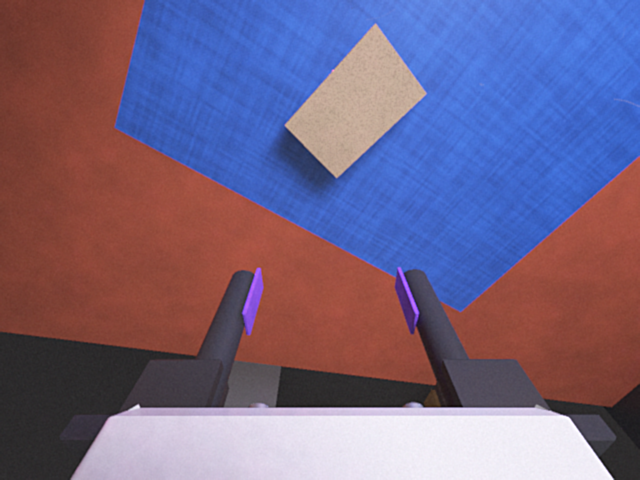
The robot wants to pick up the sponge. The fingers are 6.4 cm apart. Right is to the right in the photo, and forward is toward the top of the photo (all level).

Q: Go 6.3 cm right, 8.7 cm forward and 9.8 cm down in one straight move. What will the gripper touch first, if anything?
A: Nothing
